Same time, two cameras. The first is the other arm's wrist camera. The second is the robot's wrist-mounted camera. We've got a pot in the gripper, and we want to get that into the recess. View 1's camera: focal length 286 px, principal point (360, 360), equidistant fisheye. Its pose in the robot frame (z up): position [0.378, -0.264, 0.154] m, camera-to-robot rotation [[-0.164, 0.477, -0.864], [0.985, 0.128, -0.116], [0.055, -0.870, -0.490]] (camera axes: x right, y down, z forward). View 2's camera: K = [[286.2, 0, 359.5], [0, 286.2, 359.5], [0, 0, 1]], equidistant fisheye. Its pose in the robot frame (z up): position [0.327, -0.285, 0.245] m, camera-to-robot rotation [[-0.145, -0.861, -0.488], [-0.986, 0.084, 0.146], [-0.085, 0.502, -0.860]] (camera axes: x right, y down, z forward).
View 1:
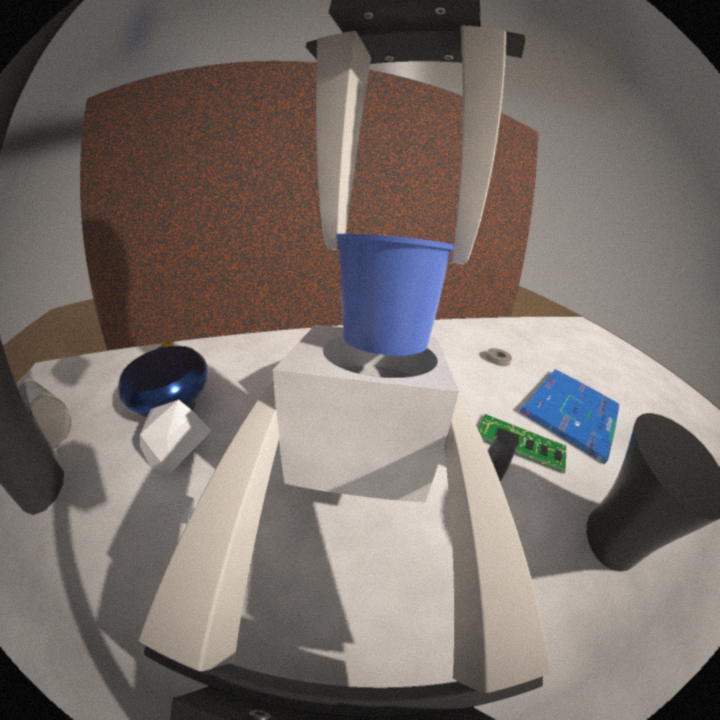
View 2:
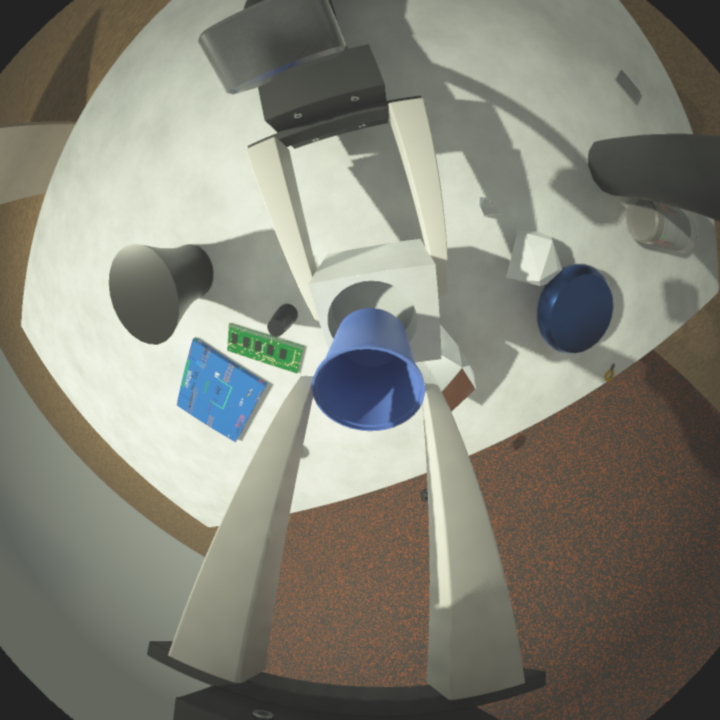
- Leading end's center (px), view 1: (385, 338)
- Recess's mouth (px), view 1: (380, 351)
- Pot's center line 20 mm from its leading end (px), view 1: (390, 297)
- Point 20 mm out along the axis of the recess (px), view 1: (385, 308)
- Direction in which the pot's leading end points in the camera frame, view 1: [-0.07, 0.91, 0.40]
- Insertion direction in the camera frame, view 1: [-0.07, 0.92, 0.39]
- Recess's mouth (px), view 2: (372, 323)
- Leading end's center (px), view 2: (371, 339)
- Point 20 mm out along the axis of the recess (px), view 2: (370, 342)
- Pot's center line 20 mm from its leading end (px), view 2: (370, 359)
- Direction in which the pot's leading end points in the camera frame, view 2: [0.06, -0.59, 0.81]
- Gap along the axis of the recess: 3.5 mm
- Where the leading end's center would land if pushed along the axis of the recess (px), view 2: (371, 336)
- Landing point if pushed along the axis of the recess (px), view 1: (385, 345)
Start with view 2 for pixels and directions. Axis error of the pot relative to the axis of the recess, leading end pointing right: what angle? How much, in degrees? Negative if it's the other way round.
0
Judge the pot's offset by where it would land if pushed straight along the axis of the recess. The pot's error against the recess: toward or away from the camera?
Away
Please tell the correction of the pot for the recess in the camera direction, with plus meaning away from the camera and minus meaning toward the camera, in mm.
-8.8 mm
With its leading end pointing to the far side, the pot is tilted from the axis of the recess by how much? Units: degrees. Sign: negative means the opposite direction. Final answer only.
+1
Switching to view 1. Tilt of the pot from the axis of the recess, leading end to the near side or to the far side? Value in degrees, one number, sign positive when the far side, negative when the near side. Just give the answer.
+1
